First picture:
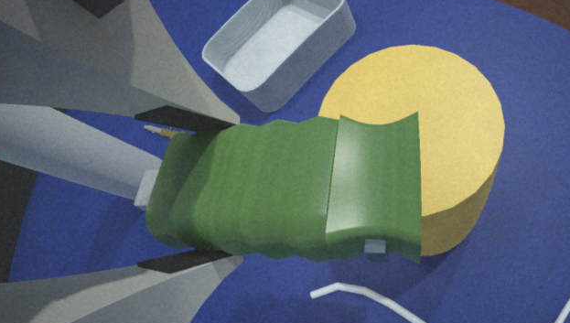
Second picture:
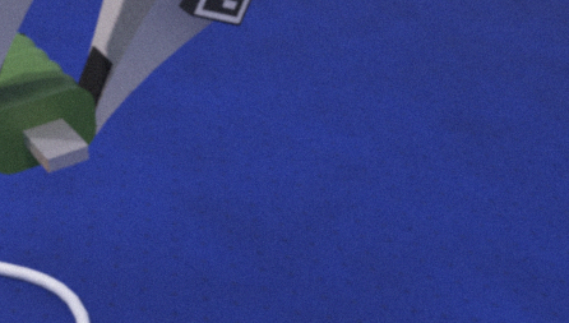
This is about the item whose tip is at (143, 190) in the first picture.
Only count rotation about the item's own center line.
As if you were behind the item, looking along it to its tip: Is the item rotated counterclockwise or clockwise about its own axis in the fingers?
Clockwise
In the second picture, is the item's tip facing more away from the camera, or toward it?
Toward
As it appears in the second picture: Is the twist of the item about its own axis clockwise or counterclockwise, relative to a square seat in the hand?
Counterclockwise
